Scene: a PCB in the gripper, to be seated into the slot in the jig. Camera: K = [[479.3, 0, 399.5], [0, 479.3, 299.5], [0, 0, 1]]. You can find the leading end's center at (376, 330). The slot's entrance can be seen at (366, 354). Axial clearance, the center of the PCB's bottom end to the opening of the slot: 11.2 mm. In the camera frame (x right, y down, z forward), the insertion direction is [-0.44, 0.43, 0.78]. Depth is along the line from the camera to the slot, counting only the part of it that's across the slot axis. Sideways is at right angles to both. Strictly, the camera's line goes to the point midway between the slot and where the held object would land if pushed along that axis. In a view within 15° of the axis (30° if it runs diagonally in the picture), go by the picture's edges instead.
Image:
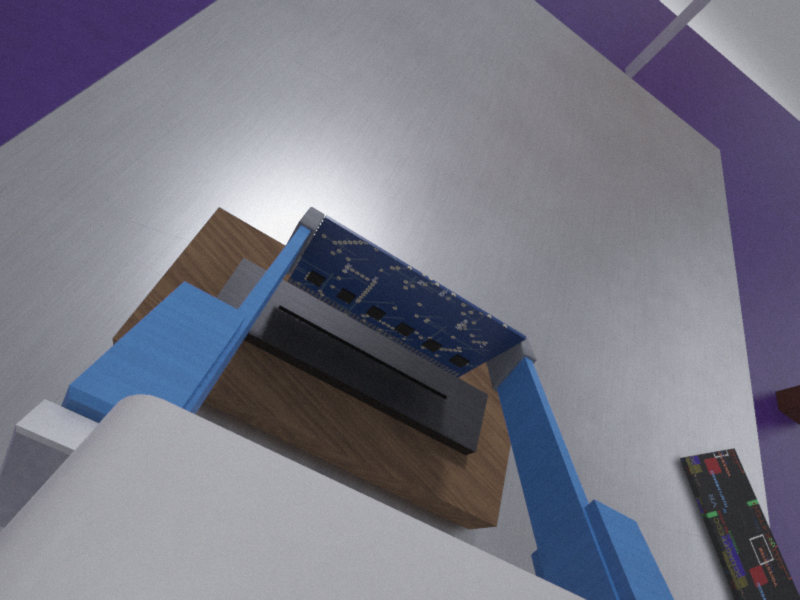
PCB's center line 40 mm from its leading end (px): (421, 289)
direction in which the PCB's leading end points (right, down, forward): [-0.45, 0.43, 0.78]
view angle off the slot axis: 31°
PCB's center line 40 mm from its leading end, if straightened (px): (420, 289)
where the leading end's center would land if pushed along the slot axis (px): (366, 340)
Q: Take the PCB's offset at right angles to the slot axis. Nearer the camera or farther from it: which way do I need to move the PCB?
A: Nearer the camera.
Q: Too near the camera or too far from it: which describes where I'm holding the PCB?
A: Too far from it.
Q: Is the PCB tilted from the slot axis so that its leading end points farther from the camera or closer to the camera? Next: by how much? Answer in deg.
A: 0°
